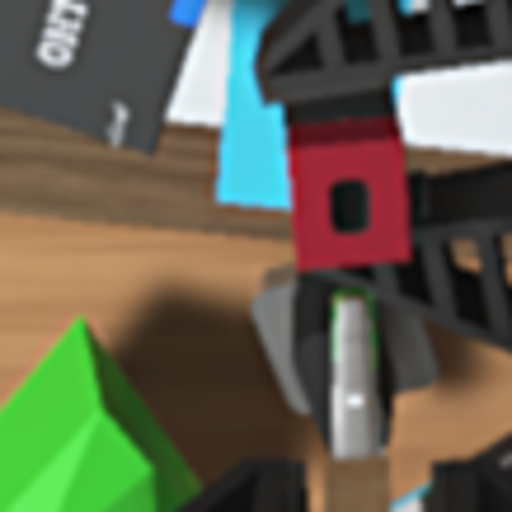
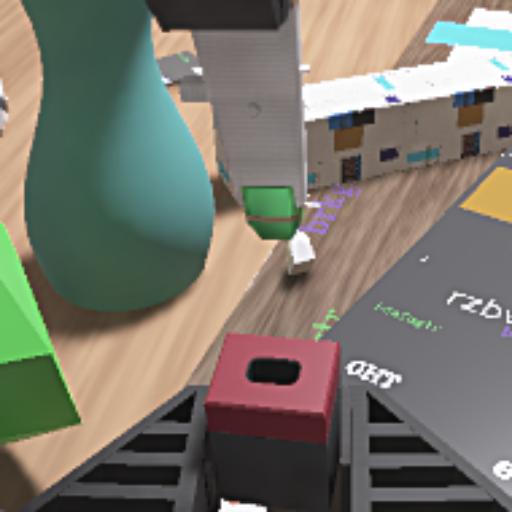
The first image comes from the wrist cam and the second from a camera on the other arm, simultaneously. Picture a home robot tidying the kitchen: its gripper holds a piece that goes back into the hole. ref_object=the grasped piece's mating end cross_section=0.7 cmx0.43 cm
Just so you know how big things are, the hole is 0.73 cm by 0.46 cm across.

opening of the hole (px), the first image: [349, 207]
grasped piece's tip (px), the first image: [353, 302]
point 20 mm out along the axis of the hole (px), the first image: [362, 297]
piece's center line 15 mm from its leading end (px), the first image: [356, 394]
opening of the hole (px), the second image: [273, 370]
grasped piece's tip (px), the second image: [278, 234]
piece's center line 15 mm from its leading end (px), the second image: [261, 129]
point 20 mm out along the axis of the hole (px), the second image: [262, 263]
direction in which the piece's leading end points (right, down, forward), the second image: [0.11, 0.79, 0.60]
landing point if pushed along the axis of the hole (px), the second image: [289, 366]
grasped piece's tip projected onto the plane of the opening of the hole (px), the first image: [338, 193]
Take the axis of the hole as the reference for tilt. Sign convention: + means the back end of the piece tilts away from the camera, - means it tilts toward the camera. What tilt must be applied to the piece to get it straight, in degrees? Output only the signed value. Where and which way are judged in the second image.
-4
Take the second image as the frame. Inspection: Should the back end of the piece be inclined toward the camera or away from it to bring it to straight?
The back end should be inclined 4° toward the camera.
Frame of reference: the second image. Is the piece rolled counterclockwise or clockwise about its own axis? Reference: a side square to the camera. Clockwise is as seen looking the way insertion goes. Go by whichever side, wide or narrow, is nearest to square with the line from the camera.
clockwise
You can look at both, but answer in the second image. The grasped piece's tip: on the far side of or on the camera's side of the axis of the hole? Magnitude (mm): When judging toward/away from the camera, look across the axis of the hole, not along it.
0.7 mm to the far side
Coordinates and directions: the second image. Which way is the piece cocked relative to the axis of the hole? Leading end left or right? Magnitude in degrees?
4° right
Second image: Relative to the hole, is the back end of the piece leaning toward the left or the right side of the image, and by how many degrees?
Toward the left side, 4 degrees
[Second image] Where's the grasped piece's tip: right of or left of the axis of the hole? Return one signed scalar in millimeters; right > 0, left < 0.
+2.3
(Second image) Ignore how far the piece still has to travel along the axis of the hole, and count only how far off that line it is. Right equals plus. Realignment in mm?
-2.3 mm
